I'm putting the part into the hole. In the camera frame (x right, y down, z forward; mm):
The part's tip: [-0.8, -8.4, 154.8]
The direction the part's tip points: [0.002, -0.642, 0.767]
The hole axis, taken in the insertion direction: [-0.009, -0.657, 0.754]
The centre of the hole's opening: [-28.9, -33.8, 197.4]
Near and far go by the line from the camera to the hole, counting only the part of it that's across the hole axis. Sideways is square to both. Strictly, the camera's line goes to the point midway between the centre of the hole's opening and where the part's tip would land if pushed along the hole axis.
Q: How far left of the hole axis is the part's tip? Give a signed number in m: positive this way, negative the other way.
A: -0.0262
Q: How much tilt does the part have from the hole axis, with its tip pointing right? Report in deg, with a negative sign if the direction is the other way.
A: 1
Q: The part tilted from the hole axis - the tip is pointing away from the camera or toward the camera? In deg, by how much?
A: away, 1°
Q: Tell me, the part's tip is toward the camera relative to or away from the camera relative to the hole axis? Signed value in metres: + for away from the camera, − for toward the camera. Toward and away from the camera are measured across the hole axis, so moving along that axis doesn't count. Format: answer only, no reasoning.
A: -0.0125
